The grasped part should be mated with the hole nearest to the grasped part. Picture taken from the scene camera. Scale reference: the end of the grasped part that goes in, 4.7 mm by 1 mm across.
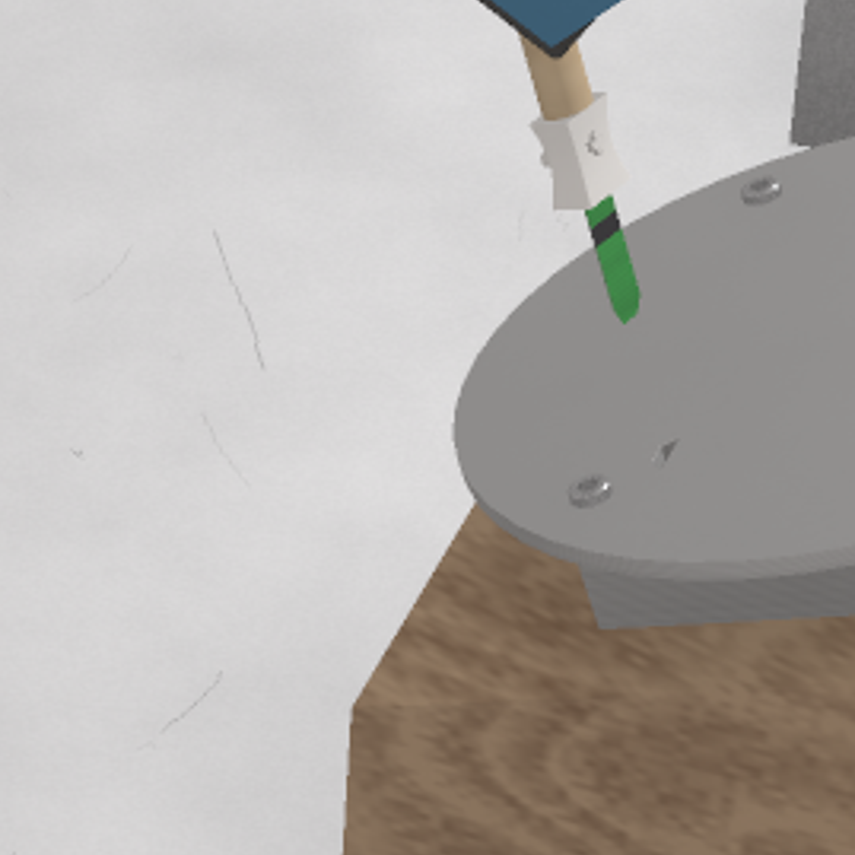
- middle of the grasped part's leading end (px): (628, 319)
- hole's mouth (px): (663, 454)
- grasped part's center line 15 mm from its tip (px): (589, 183)
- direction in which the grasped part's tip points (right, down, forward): [0.28, 0.90, 0.34]
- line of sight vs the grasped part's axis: 70 degrees
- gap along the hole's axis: 15.2 mm
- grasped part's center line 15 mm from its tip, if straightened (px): (588, 190)
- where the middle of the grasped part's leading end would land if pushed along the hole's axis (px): (668, 446)
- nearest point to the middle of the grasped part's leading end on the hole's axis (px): (623, 327)
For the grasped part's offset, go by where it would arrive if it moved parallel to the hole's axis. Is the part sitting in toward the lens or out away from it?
out
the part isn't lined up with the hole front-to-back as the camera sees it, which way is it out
back, away from the camera
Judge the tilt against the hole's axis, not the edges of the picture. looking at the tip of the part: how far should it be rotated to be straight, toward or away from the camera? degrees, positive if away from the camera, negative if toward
+7°
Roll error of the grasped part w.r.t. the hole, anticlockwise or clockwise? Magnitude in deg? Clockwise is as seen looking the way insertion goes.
Hard to tell from this view: probably between 17 degrees clockwise and 15 degrees anticlockwise. A closer look or another angle would help.
